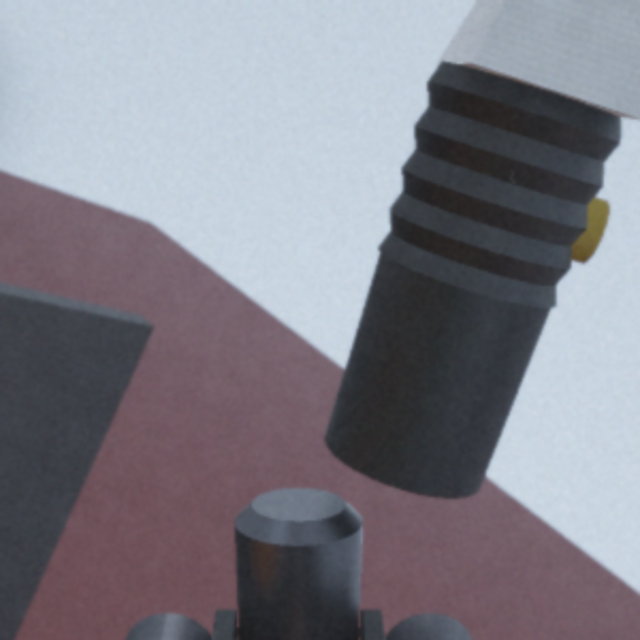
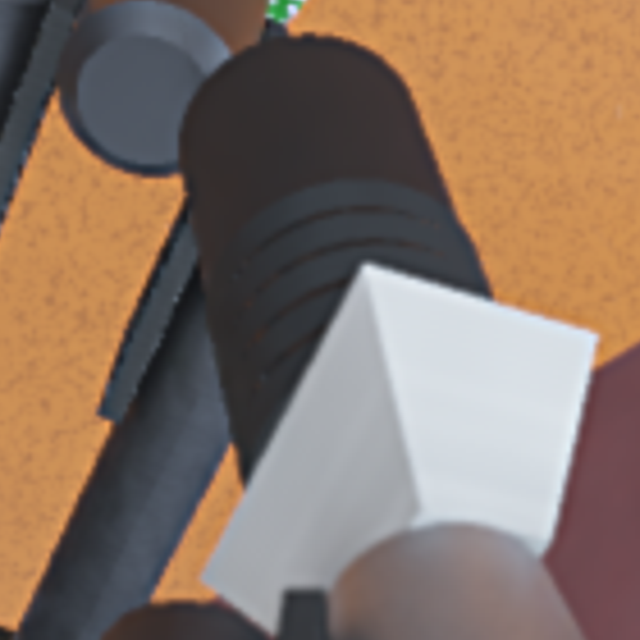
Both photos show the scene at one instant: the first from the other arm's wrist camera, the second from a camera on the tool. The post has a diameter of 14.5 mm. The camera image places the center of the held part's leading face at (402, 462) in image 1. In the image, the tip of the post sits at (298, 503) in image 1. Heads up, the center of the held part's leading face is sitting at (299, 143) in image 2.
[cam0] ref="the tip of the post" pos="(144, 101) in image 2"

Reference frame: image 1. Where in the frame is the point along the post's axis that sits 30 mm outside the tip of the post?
(298, 212)

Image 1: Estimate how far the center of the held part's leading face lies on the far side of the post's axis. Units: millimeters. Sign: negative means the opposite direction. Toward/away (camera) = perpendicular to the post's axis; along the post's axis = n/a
4.3

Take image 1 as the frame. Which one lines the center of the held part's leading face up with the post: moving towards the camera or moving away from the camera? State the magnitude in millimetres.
towards, 4.3 mm

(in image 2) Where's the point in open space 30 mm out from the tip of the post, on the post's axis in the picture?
(79, 276)

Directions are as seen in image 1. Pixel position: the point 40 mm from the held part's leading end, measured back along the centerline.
(538, 69)

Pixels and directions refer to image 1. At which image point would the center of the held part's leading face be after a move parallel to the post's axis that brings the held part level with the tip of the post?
(400, 492)

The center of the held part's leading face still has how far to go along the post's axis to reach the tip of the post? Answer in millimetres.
3.6 mm

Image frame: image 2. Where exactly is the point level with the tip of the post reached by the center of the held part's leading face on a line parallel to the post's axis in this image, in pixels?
(303, 125)

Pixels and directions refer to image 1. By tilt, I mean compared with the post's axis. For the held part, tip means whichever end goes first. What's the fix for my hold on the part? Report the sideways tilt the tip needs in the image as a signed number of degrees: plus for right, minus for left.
16°

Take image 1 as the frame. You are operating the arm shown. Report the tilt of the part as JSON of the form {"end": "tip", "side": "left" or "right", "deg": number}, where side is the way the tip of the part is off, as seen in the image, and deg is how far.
{"end": "tip", "side": "left", "deg": 16}

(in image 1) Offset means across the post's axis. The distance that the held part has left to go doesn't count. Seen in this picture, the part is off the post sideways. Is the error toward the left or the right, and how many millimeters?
Toward the right, 11.5 mm

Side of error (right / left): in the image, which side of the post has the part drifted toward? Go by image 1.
Right

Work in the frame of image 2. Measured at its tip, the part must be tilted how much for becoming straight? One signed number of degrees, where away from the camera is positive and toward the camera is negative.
+4°
